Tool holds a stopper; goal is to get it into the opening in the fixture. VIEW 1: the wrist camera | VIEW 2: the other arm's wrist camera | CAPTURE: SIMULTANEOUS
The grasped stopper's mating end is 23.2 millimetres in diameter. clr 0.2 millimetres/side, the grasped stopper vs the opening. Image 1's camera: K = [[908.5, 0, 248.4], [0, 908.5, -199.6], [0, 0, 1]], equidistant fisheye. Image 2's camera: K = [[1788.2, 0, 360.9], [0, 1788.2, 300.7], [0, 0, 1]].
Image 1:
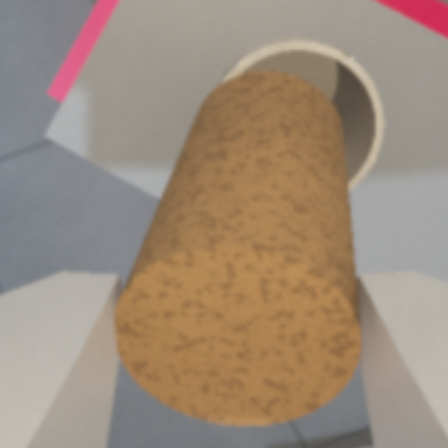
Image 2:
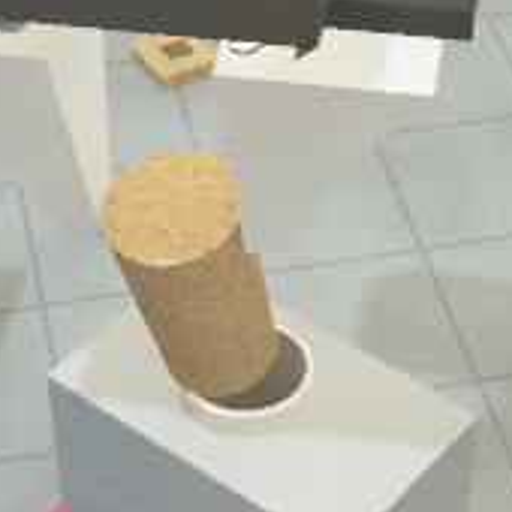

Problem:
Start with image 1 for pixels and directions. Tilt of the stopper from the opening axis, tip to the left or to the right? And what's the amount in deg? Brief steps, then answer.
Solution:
Tip at (267, 138)
30 mm back along its center line: (249, 257)
If it were straight, that would be at (281, 200)
The difference has a component of 31.6 px to the left
At about 9.0 px/mm, that's 31.6 / 9.0 = 3.5 mm
Its tail end leans asin(3.5 / 30) = 7° that way, so its tip points to the right
So: 7 degrees right
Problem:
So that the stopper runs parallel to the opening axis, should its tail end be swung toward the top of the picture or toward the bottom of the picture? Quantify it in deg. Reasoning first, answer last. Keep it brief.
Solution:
Tip at (267, 138)
30 mm back along its center line: (249, 257)
If it were straight, that would be at (281, 200)
The difference has a component of 60.6 px toward the bottom of the picture
At about 8.19 px/mm, that's 60.6 / 8.19 = 7.4 mm
Its tail end leans asin(7.4 / 30) = 14° that way, so its tip points toward the top of the picture
So: 14 degrees up
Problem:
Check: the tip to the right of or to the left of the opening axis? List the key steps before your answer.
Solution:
Tip at (267, 138), opening at (297, 127)
Gap along the axis ≈ 4.4 mm
Pushed straight in, it lands at (266, 131)
Its miss has a component of 30.6 px to the left
Scale that way ≈ 6.8 px/mm
Offset = 30.6 / 6.8 = 4.5 mm
So: Left
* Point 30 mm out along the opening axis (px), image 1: (318, 184)
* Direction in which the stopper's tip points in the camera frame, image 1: [0.09, -0.12, 0.99]
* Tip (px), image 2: (221, 348)
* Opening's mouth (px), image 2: (245, 365)
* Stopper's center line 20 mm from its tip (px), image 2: (200, 289)
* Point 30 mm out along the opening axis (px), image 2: (243, 248)
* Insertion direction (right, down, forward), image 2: [-0.03, 0.73, 0.68]
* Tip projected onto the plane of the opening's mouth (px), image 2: (221, 364)
